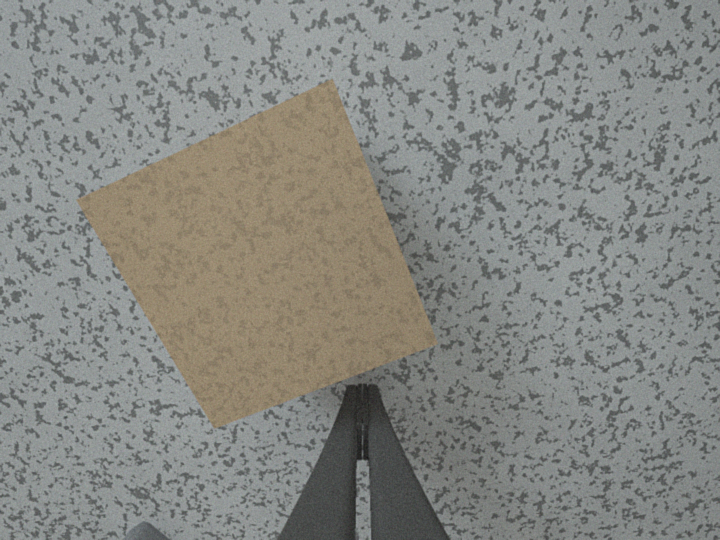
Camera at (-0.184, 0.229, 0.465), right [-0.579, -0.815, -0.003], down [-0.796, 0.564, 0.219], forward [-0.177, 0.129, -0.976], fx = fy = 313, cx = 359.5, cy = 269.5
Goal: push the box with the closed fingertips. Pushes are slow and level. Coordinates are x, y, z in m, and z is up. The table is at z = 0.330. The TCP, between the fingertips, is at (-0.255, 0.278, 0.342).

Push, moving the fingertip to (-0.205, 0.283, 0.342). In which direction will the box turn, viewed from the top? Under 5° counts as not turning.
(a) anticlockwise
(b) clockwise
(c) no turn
b

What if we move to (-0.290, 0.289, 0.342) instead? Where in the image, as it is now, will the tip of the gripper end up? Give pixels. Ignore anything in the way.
(386, 465)

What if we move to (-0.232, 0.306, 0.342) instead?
(281, 394)
